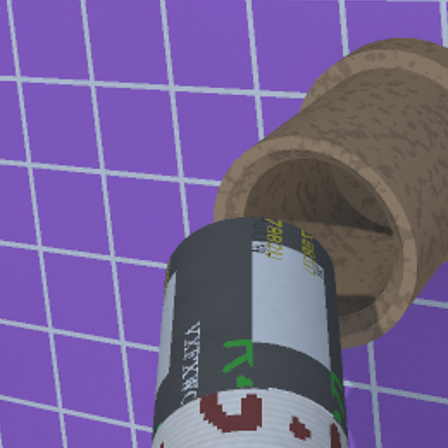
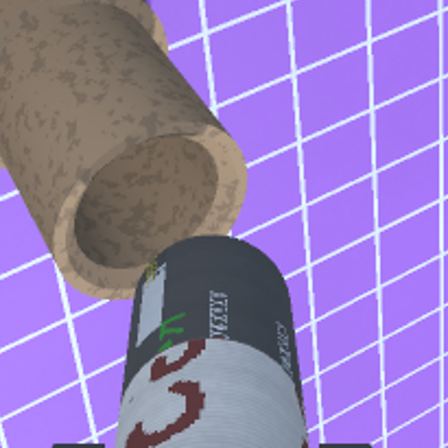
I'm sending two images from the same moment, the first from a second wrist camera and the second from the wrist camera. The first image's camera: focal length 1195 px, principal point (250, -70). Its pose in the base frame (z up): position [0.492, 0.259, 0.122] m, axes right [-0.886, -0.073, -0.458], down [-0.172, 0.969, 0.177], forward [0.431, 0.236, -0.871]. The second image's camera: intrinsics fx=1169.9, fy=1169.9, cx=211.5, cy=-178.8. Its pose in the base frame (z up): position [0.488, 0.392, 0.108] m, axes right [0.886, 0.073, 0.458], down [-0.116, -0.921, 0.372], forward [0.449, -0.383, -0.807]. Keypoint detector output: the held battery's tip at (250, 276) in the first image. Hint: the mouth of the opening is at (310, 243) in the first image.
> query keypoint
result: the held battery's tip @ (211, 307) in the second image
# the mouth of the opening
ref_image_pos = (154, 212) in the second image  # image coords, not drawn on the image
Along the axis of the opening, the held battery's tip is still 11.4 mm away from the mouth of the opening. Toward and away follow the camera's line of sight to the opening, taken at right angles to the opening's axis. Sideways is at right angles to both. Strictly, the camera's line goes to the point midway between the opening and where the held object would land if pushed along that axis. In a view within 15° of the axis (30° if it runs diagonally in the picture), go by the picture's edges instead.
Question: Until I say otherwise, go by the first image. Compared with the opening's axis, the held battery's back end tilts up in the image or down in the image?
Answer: down
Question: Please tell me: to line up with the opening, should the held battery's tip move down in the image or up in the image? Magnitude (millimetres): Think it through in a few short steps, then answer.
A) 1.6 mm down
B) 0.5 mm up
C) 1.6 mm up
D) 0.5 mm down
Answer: Tip at (250, 276), opening at (310, 243)
Gap along the axis ≈ 11.4 mm
Pushed straight in, it lands at (306, 223)
Its miss has a component of 17.4 px up in the image
Scale that way ≈ 11.02 px/mm
Offset = 17.4 / 11.02 = 1.6 mm
Final answer: A
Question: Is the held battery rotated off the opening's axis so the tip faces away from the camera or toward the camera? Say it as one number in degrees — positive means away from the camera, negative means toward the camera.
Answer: 3
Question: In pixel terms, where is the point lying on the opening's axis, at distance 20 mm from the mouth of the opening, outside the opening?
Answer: (205, 347)
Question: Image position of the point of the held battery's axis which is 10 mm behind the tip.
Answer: (250, 373)
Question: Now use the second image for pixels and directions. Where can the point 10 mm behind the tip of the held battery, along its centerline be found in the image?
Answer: (211, 371)
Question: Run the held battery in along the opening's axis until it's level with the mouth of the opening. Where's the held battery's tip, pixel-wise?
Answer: (159, 225)
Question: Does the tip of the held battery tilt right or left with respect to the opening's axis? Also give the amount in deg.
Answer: 16 degrees right
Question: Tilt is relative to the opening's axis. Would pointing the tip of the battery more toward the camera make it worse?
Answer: No
